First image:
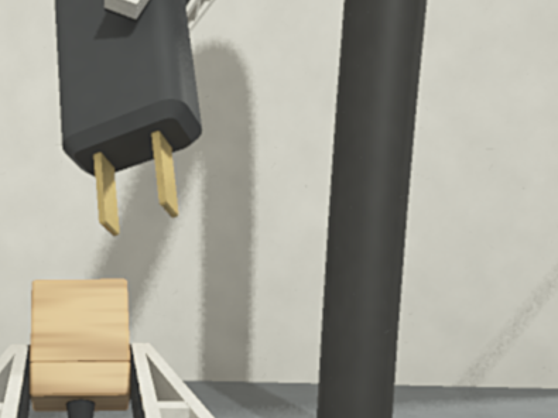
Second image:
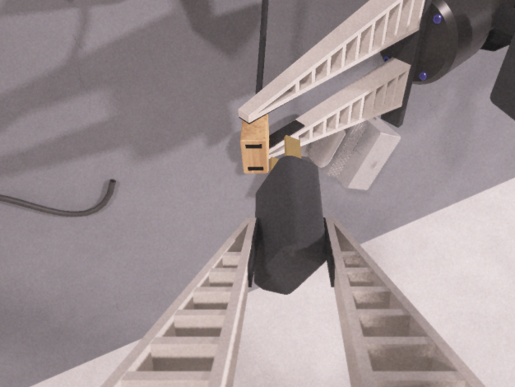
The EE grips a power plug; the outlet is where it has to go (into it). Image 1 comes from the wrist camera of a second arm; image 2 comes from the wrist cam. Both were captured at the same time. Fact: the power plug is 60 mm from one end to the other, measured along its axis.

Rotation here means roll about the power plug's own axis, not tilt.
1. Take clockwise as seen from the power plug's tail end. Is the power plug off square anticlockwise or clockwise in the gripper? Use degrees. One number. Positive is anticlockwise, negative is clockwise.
-28.5
